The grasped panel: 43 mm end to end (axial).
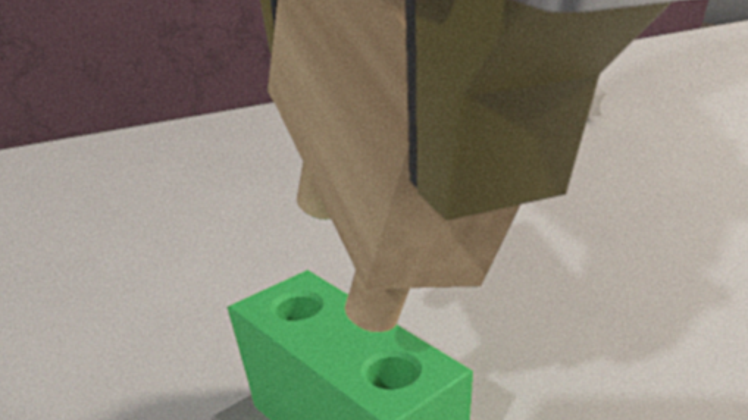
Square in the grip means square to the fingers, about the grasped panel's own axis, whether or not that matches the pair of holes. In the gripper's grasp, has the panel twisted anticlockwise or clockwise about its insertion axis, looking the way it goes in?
Anticlockwise
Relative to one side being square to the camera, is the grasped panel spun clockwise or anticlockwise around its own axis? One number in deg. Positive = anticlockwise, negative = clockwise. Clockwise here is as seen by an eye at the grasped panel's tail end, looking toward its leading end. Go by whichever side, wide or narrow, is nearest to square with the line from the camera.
+27
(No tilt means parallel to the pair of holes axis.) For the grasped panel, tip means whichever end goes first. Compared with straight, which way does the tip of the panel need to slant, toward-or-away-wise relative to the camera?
Toward the camera
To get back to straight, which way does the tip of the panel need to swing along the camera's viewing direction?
Toward the camera
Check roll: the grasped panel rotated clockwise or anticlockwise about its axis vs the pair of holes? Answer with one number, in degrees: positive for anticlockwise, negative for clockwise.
-20
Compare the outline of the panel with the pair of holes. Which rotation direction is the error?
Clockwise
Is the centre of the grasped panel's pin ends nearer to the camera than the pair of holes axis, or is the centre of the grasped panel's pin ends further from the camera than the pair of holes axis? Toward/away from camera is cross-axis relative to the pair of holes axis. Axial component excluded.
Nearer
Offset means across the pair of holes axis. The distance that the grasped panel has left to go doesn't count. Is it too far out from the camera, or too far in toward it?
Too far in toward the camera, 1.0 mm.
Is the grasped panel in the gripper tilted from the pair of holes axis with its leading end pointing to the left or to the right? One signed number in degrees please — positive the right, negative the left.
-17
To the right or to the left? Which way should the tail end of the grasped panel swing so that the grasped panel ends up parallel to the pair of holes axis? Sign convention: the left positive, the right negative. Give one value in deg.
+17
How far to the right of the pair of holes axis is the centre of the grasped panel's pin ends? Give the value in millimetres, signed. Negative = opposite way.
+2.1
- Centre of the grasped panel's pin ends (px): x=343, y=257
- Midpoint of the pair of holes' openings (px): x=341, y=335
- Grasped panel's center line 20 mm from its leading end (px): x=370, y=150
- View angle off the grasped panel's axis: 55 deg
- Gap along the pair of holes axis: 17.4 mm
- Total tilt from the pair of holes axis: 19 deg
